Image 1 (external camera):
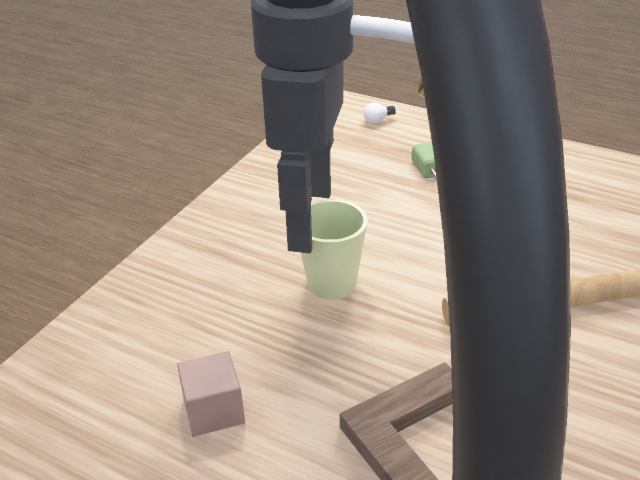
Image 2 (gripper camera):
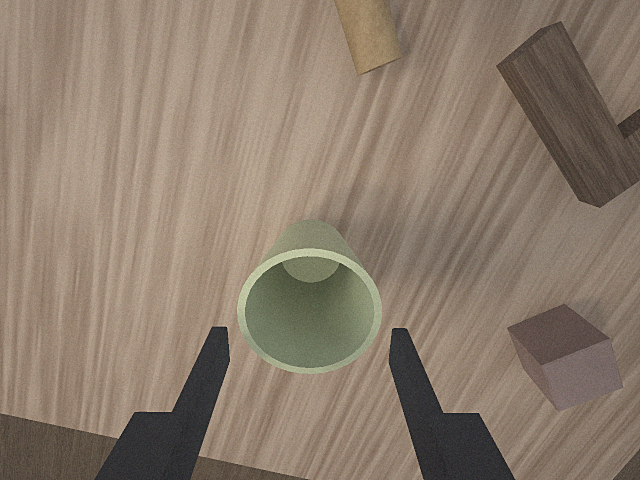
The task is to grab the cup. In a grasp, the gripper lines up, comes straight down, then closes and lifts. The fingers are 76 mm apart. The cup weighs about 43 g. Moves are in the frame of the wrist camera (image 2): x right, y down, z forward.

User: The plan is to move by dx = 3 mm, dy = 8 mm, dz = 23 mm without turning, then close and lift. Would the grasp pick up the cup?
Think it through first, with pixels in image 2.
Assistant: Open fingertips: [247, 344] and [387, 345]
Their height above the table: 50 mm
Way in: clear.
The fingers overlap it by 24 mm from their tips.
They meet a corner or a slope.
That's too steep for friction to hold.
Answer: No

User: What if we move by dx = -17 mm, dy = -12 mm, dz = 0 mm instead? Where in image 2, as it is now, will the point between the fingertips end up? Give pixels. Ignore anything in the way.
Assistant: [273, 317]

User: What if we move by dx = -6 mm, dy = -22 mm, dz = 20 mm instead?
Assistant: [298, 291]

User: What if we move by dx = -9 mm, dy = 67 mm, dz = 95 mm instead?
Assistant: [301, 395]

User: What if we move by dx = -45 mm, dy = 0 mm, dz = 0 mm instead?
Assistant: [214, 343]

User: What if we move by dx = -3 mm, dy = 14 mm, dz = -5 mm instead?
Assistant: [303, 376]

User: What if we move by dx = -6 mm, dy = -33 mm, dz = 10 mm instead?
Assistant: [298, 272]

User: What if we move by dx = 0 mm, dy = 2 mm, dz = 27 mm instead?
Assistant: [311, 332]
